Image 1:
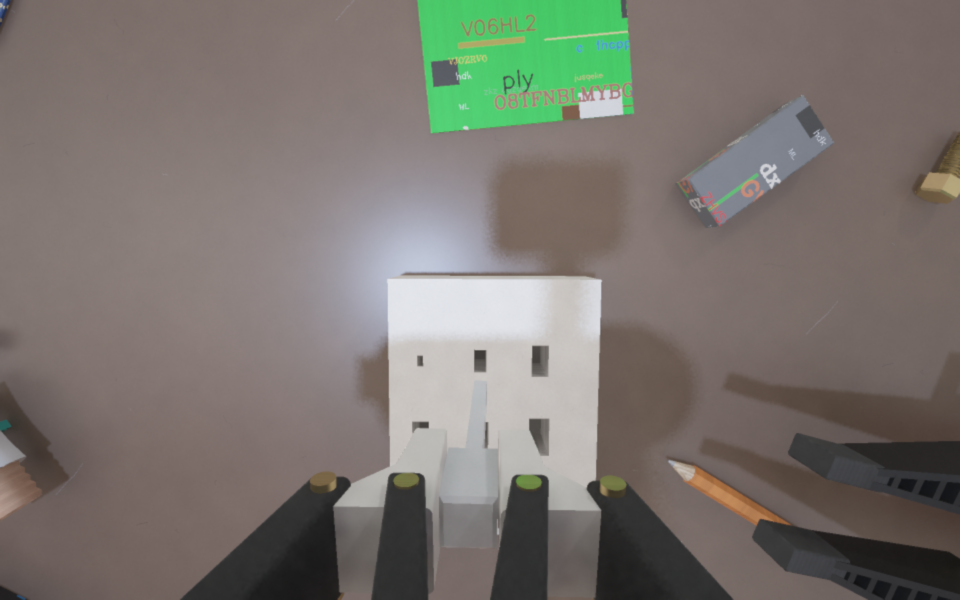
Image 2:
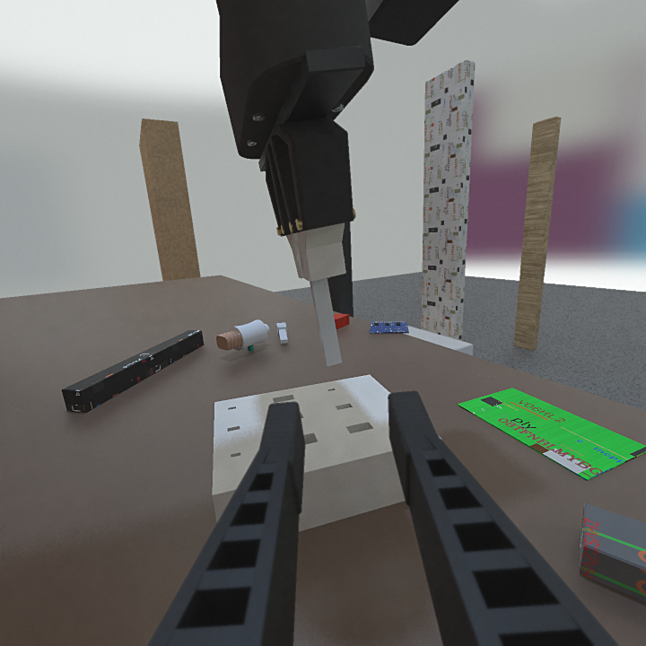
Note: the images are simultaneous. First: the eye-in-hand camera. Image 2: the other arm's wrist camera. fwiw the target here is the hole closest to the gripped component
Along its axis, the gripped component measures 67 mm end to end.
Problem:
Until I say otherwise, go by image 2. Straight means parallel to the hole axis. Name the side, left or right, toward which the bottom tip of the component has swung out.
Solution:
right
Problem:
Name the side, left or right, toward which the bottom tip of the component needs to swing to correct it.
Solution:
left
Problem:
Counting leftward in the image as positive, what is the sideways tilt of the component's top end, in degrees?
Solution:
7°
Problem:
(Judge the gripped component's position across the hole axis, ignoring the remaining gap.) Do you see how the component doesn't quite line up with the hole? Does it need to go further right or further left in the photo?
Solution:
It needs to go further right.
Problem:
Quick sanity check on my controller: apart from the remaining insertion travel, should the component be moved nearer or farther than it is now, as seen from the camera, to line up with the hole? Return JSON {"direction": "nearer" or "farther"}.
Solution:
{"direction": "farther"}
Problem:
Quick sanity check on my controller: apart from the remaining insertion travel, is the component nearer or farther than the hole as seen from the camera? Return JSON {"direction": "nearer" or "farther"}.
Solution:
{"direction": "nearer"}
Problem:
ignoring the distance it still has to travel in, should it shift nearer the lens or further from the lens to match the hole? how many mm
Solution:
further from the lens, 1.3 mm
